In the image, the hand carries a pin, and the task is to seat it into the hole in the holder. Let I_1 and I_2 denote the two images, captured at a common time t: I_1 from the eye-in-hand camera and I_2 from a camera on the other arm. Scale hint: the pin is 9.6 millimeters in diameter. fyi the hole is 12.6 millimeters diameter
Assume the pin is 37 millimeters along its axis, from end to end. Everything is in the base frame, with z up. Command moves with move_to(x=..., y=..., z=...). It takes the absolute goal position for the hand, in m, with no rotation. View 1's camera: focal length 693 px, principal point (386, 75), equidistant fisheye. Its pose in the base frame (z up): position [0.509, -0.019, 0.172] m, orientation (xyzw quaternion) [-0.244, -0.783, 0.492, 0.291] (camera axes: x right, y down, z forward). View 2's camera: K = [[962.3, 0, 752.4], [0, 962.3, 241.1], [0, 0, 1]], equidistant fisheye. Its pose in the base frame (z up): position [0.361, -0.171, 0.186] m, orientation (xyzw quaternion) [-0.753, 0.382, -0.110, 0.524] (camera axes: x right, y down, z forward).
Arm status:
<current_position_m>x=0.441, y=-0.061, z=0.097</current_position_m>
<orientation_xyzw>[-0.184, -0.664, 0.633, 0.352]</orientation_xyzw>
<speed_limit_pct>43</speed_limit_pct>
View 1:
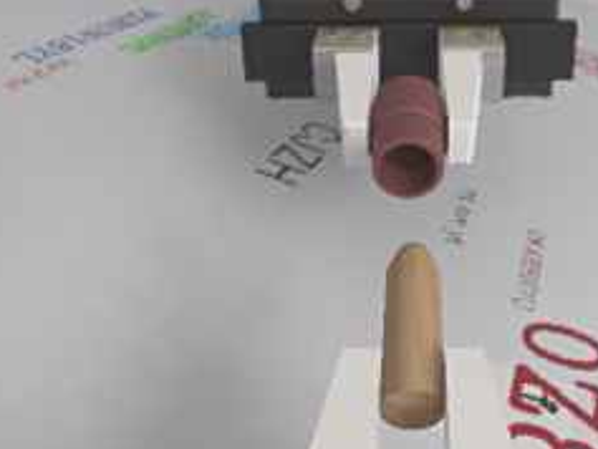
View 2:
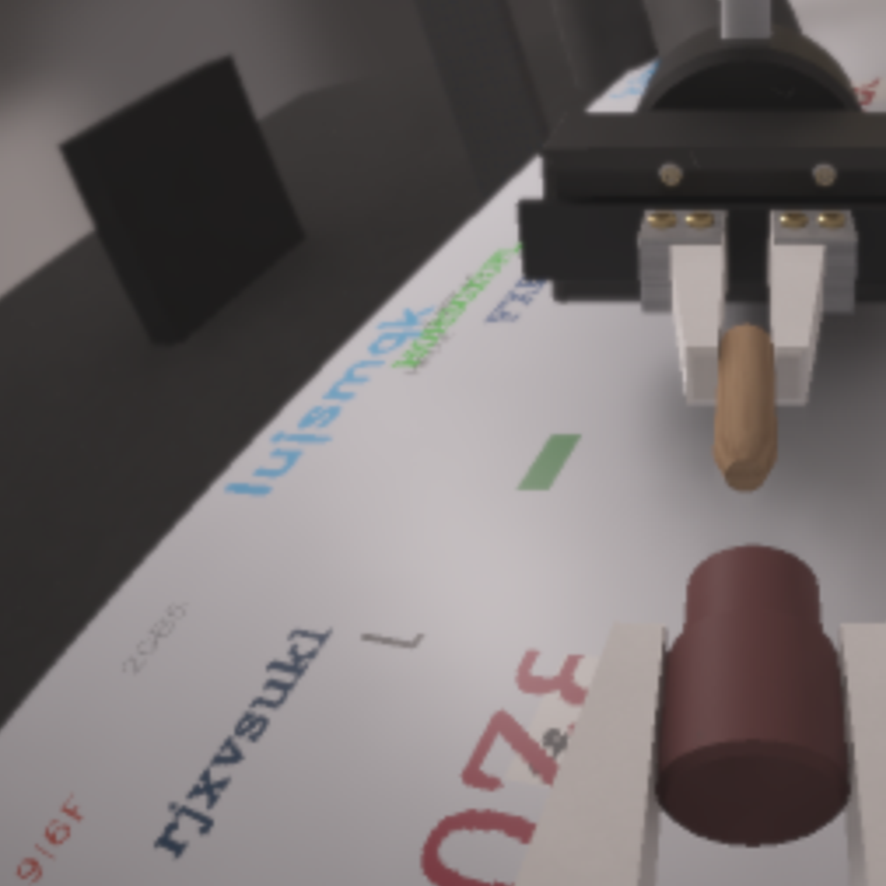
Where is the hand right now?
x=0.441, y=-0.061, z=0.097
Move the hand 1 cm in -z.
move_to(x=0.441, y=-0.061, z=0.087)
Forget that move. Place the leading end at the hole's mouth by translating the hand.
move_to(x=0.424, y=-0.081, z=0.101)
